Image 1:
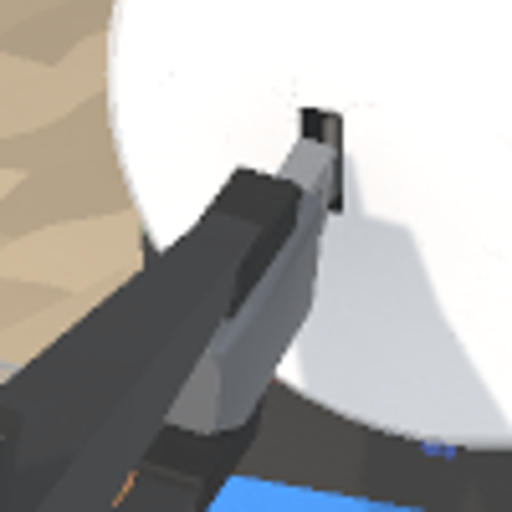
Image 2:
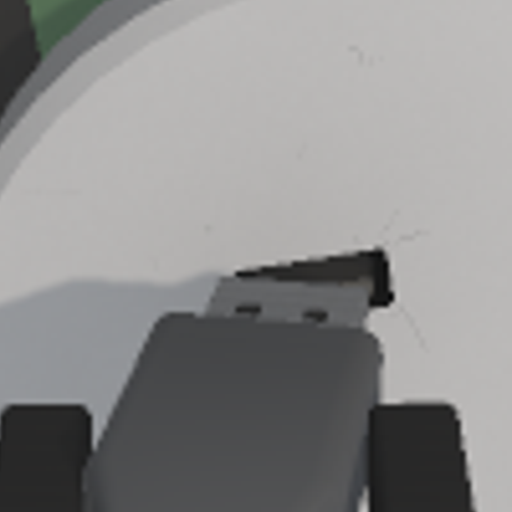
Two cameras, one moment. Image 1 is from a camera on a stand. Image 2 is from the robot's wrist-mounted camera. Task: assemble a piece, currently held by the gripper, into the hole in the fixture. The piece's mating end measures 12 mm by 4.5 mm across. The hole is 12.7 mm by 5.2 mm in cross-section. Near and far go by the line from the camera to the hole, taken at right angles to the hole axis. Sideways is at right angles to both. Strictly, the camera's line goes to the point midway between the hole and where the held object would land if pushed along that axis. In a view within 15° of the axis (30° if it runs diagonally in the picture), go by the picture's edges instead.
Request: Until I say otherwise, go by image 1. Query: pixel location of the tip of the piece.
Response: (312, 182)
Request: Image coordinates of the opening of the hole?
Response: (321, 160)
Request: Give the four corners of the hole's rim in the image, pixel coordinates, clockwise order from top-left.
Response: (299, 105), (342, 112), (342, 214), (300, 207)
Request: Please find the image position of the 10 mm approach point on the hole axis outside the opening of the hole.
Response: (290, 194)
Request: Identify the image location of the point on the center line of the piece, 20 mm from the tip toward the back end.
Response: (252, 282)
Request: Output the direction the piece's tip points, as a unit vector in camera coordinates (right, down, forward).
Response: [0.39, -0.43, 0.82]
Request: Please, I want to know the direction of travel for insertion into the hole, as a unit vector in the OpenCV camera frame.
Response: [0.41, -0.26, 0.88]
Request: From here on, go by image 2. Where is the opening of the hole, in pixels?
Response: (313, 288)
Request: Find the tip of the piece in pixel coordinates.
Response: (293, 305)
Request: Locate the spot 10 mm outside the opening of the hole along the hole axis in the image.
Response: (316, 342)
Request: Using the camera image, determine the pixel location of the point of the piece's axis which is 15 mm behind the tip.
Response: (260, 396)
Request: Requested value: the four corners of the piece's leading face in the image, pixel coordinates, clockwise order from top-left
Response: (219, 274), (368, 286), (367, 336), (220, 324)
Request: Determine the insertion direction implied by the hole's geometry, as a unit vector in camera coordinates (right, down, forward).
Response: [0.00, -0.46, 0.89]
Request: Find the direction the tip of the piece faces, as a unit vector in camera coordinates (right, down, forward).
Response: [0.18, -0.49, 0.85]
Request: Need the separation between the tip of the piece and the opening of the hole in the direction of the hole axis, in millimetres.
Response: 2.7
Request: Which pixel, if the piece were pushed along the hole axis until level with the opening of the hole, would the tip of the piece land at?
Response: (293, 291)
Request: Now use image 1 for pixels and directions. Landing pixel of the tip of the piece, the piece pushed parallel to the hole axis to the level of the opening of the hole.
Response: (320, 173)
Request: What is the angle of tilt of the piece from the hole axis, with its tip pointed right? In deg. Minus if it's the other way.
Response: -7
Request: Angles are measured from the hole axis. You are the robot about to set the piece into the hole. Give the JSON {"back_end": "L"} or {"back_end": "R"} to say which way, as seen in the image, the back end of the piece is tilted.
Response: {"back_end": "R"}
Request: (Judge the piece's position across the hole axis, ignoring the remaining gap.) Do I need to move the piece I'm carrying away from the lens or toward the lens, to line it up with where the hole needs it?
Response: I need to move it toward the lens.
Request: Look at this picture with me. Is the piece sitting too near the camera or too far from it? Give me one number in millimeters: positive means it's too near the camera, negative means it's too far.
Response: -1.3 mm
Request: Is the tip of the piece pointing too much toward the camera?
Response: Yes
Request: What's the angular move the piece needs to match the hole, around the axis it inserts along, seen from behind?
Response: 10 degrees counterclockwise
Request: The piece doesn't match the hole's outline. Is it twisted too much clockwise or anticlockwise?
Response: clockwise
